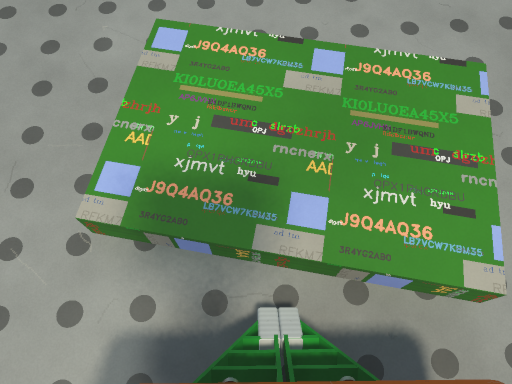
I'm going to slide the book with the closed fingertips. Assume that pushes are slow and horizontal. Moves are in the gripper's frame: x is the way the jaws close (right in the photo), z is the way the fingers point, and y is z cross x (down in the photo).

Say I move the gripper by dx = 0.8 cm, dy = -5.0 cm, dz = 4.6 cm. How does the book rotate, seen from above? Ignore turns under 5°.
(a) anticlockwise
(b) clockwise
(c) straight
c

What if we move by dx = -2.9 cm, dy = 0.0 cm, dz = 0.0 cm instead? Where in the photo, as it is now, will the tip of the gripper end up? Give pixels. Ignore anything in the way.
(208, 316)
